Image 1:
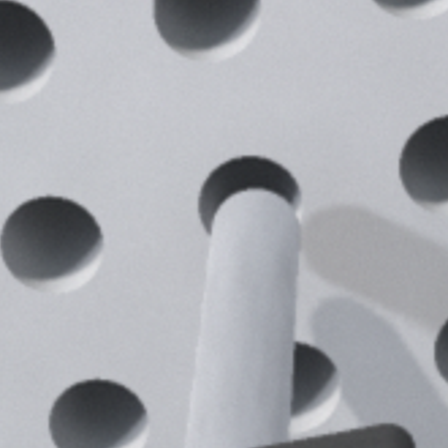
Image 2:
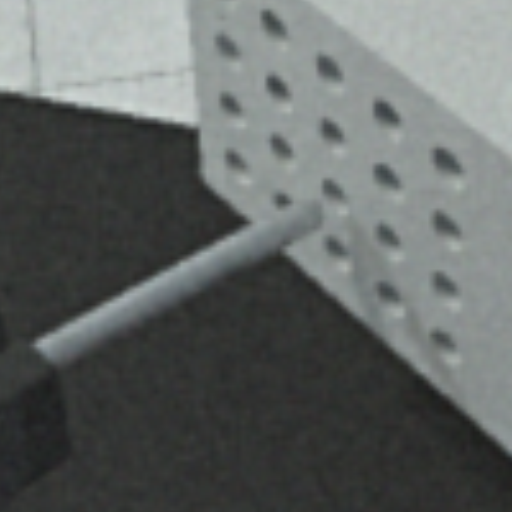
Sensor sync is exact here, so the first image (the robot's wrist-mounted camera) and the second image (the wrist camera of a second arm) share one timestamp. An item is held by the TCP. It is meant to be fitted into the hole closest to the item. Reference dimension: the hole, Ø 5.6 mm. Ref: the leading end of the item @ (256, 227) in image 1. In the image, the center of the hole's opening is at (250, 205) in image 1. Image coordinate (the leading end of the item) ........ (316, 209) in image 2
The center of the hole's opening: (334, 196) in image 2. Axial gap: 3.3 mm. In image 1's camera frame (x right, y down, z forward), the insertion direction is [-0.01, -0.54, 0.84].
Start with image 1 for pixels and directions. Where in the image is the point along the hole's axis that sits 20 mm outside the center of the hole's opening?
(253, 367)
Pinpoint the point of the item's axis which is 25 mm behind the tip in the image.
(238, 435)
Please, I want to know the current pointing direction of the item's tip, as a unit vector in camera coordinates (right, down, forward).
[0.03, -0.53, 0.85]
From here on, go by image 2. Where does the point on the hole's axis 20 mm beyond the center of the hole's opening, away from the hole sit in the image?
(214, 271)
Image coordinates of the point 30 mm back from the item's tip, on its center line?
(125, 315)
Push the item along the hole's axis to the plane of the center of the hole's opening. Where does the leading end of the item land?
(336, 197)
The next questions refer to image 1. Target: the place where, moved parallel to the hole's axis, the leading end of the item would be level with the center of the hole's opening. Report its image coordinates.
(256, 202)
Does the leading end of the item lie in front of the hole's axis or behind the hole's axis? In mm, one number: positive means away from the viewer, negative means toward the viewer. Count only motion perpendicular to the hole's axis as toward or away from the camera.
-0.2
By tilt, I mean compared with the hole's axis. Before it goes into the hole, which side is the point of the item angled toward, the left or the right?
It's angled toward the right.
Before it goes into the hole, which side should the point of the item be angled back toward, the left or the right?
It should be angled back toward the left.
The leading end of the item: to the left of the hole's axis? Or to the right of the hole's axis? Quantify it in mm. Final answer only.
right, 0.3 mm
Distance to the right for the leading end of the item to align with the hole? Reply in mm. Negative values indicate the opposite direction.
-0.3
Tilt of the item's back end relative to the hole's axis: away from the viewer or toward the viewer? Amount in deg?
toward, 1°
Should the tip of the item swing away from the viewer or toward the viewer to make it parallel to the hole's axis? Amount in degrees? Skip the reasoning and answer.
toward, 1°
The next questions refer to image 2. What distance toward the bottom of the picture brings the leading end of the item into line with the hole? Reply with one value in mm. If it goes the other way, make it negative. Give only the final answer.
-0.2
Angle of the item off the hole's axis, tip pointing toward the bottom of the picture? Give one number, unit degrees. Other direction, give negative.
+3
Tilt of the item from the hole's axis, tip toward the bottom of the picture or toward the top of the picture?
down
